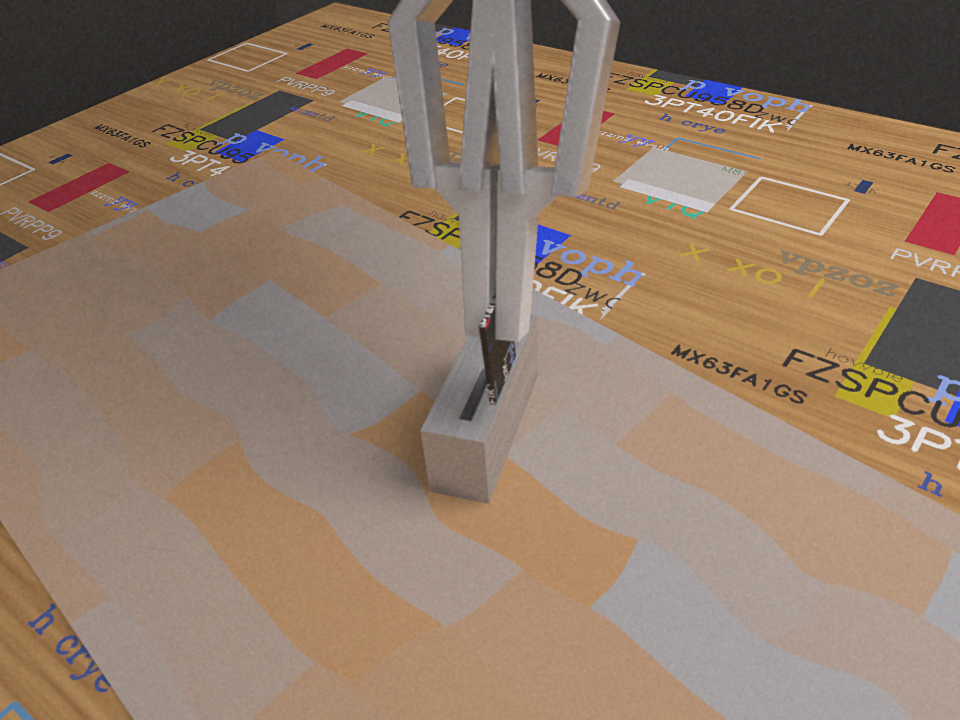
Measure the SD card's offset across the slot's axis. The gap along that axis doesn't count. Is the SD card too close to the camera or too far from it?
Too close
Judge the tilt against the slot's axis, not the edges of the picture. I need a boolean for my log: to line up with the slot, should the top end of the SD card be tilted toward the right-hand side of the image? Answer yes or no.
yes
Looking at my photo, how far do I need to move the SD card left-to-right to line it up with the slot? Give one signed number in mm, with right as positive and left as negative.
-9.3 mm
